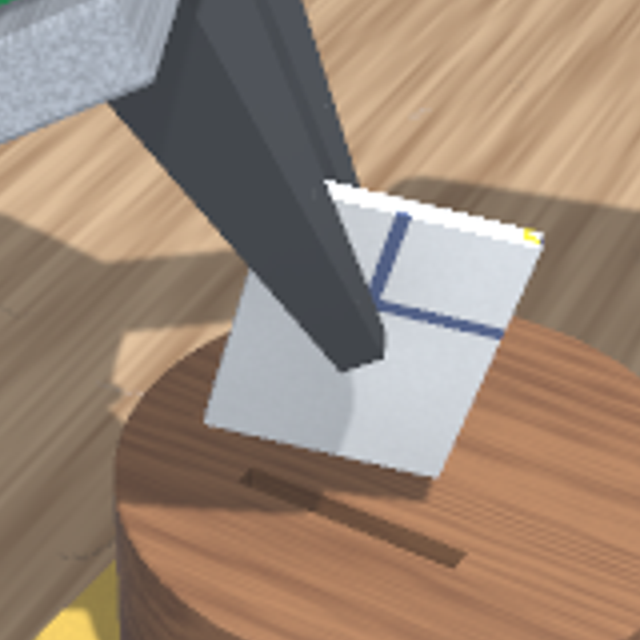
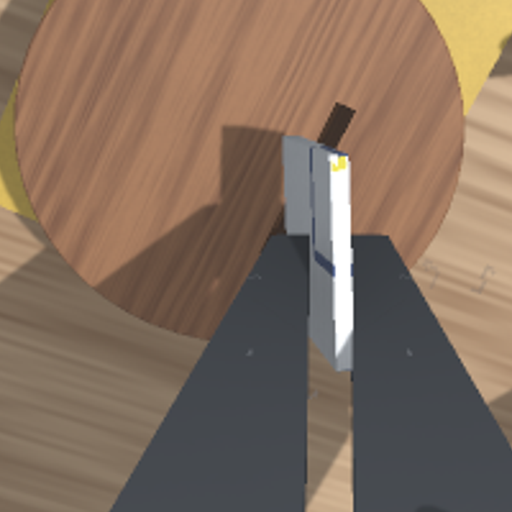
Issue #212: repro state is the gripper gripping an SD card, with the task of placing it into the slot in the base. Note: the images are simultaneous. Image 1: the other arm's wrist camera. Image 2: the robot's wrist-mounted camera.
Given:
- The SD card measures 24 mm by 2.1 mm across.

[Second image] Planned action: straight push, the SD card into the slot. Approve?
Not yet. Swing the SD card's rear end 9° left and 12° to the far side, pivoting on its leading end. Roll it 27° clockwise, as seen from its rear end. Shift the SD card 2.3 mm right and 3.0 mm to the near side. Then push it straight in.
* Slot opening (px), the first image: (349, 516)
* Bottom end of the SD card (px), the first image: (321, 445)
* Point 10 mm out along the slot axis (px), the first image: (354, 438)
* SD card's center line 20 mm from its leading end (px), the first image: (375, 303)
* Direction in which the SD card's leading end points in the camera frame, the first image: [-0.21, 0.67, 0.72]
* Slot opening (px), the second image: (306, 183)
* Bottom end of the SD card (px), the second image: (293, 223)
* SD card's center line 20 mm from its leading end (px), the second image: (321, 247)
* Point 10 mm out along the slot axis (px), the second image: (309, 208)
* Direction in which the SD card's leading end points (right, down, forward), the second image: [-0.20, -0.17, 0.96]
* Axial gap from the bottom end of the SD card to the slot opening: 7.3 mm
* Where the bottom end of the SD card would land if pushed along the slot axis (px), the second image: (291, 205)
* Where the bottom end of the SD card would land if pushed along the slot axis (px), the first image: (319, 500)
